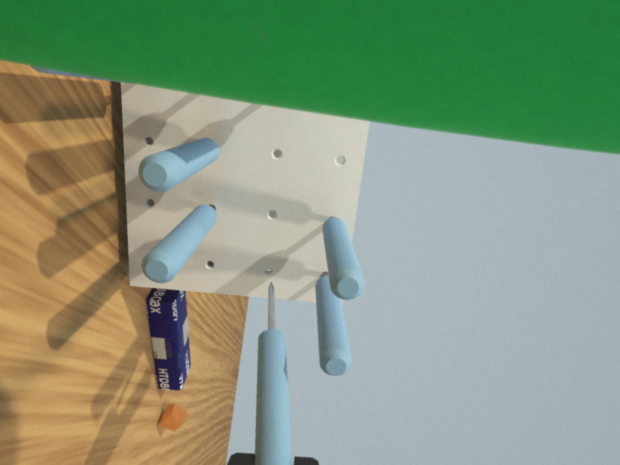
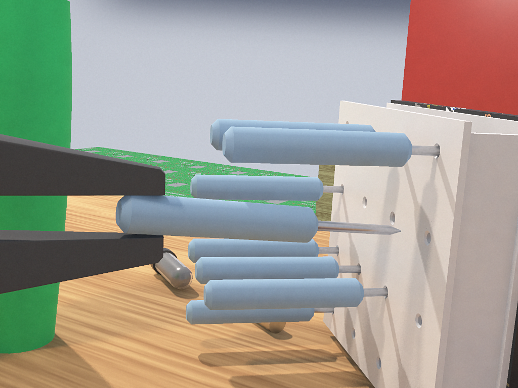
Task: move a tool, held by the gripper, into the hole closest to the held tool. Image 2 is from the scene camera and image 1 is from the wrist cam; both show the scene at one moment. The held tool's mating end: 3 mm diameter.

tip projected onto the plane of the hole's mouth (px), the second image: (429, 231)
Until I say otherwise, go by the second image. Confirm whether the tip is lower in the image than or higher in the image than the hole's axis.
higher
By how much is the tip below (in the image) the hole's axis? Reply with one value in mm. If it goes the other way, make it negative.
-2.1
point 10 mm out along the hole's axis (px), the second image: (397, 237)
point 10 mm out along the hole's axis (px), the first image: (265, 279)
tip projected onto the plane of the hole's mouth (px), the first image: (272, 272)
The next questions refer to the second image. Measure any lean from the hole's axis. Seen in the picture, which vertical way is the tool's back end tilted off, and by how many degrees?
Up, 3°
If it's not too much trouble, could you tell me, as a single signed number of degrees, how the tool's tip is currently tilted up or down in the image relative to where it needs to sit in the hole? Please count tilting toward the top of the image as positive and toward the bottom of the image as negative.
-3°
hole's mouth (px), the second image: (427, 237)
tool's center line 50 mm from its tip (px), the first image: (272, 375)
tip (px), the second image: (400, 231)
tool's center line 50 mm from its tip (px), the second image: (255, 221)
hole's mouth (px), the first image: (267, 270)
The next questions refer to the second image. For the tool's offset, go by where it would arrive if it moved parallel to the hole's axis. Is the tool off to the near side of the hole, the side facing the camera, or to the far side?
near
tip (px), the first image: (271, 281)
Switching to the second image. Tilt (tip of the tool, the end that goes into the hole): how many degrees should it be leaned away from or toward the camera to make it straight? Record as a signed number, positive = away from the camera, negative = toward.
-14°
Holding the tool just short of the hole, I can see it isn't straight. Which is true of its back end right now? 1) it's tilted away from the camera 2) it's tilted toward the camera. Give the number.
2
